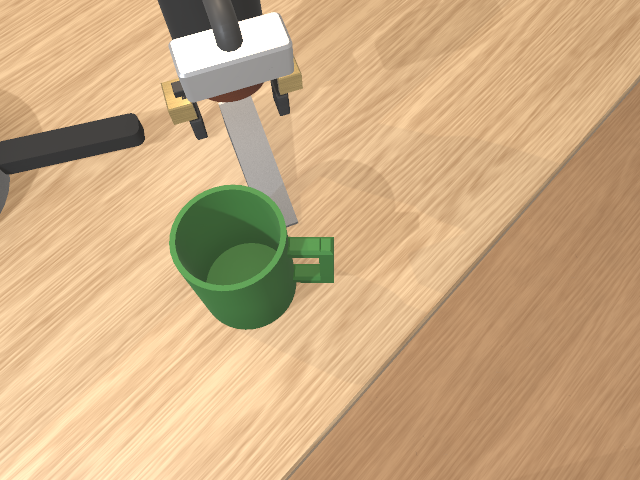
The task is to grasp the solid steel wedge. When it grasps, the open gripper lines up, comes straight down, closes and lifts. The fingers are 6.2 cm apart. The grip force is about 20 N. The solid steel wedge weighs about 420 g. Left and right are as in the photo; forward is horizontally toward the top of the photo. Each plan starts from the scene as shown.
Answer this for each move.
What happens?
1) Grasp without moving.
It's held firmly, and lifts cleanly.
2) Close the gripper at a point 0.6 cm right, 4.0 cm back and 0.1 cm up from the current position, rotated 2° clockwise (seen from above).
It's held firmly, and lifts cleanly.
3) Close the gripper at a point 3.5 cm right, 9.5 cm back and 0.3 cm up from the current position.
A finger hits the mug on the way in.
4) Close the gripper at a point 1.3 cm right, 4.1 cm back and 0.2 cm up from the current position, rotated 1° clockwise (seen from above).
It's held firmly, and lifts cleanly.
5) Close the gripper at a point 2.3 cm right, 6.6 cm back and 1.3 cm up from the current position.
The fingers miss it, and close on air.
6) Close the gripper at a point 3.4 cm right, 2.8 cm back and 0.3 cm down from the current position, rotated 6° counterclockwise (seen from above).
A finger hits the solid steel wedge on the way in.
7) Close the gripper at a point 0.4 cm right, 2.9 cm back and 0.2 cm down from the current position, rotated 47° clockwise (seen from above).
A finger hits the solid steel wedge on the way in.
